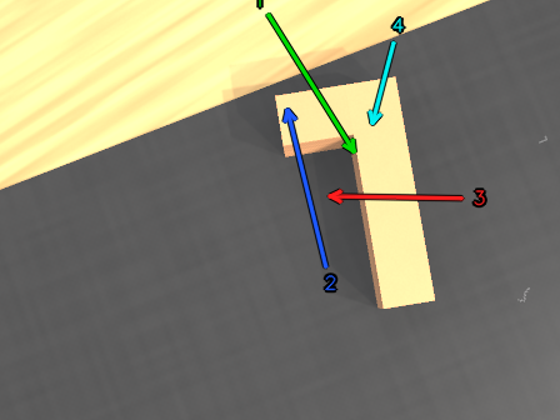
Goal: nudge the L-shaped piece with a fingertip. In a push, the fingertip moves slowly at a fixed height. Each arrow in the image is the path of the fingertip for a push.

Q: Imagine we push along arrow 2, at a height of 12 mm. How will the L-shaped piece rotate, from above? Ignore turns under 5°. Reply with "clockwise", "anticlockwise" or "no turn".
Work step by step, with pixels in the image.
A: The push goes from [325, 266] to [287, 110].
In the image, it goes mostly up.
The center of mass is at [369, 177].
The push's line passes left of the center of mass.
Pushing up, left of the center of mass, turns it clockwise.
Answer: clockwise
